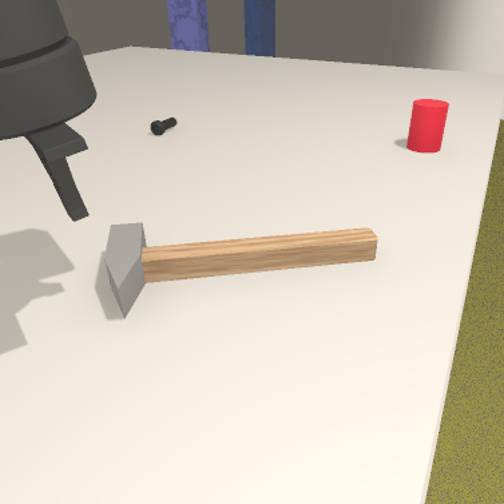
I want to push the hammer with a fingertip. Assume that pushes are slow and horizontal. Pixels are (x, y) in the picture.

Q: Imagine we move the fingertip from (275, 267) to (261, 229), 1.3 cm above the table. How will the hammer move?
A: It slides, and turns counterclockwise by about 25° (seen from above).
